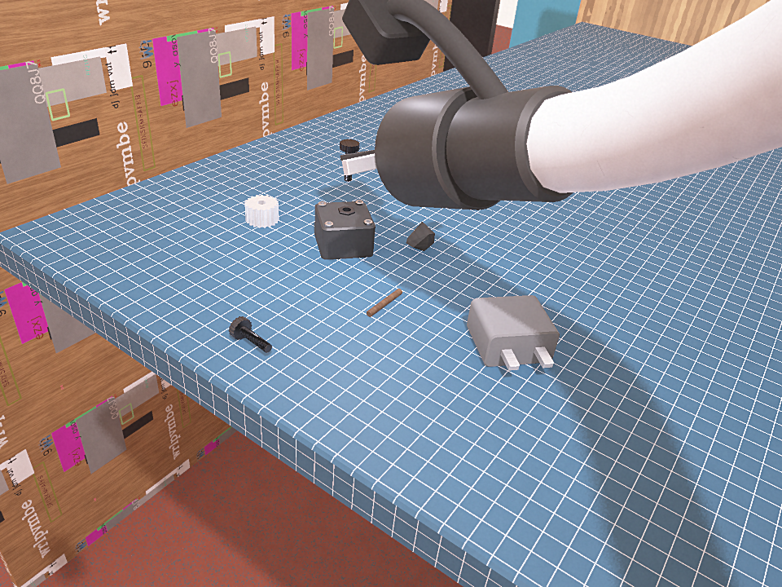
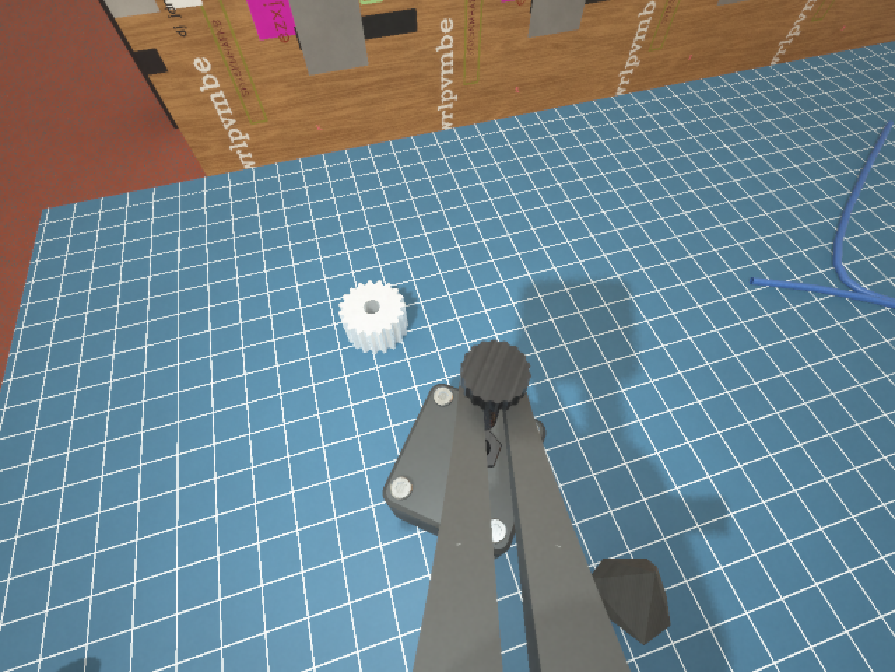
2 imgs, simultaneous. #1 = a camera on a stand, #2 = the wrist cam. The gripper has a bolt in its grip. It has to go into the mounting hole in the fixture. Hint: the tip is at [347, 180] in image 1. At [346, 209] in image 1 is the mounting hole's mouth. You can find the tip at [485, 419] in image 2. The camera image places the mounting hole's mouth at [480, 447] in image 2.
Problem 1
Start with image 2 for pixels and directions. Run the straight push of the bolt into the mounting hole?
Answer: Yes. It's lined up and straight, so push it straight in.
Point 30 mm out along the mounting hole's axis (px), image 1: [348, 173]
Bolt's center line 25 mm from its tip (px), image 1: [349, 148]
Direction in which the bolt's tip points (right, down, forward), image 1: [-0.09, 0.81, 0.57]
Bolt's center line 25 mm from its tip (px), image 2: [493, 379]
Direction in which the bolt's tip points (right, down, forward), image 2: [0.00, 0.51, 0.86]
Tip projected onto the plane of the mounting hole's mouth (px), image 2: [479, 446]
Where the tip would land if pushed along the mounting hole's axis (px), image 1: [346, 209]
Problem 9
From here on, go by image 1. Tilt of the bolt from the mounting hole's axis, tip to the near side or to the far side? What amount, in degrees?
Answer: 0°
